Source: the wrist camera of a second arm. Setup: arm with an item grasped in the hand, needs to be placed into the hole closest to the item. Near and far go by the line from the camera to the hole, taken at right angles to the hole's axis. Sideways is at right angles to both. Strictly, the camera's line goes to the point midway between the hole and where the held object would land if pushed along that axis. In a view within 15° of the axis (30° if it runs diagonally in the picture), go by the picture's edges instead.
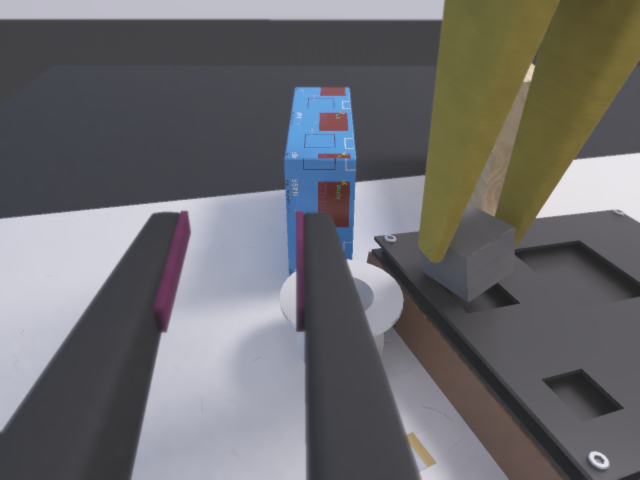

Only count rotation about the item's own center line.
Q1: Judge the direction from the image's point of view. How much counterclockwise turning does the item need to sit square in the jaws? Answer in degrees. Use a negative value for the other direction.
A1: -10.8
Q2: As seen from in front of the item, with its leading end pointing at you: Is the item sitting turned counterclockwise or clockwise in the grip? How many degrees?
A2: Clockwise, 10.8°
